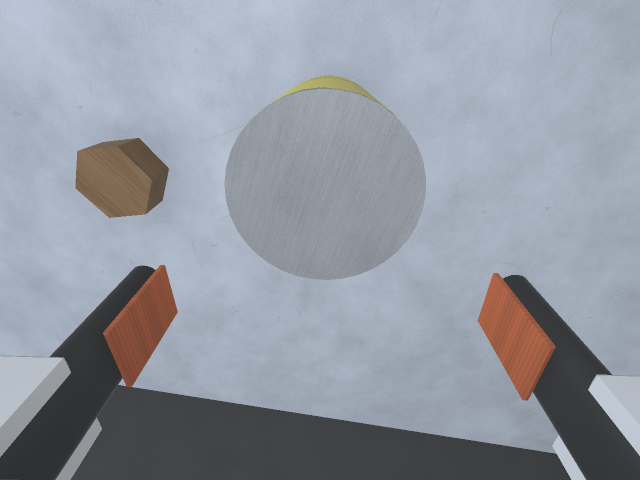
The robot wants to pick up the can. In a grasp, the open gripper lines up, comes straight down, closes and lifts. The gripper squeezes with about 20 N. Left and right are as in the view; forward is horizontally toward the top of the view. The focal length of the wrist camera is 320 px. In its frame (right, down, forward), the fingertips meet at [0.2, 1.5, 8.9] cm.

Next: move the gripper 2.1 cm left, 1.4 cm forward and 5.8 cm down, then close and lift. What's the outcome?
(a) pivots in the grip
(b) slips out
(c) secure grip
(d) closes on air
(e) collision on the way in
e

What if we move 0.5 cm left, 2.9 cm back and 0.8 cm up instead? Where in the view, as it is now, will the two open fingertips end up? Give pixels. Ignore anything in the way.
[167, 381] and [455, 391]

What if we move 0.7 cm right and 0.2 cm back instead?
[197, 296] and [507, 304]

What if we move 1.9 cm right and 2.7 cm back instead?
[248, 356] and [523, 365]

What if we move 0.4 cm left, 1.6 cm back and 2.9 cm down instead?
[204, 276] and [432, 282]
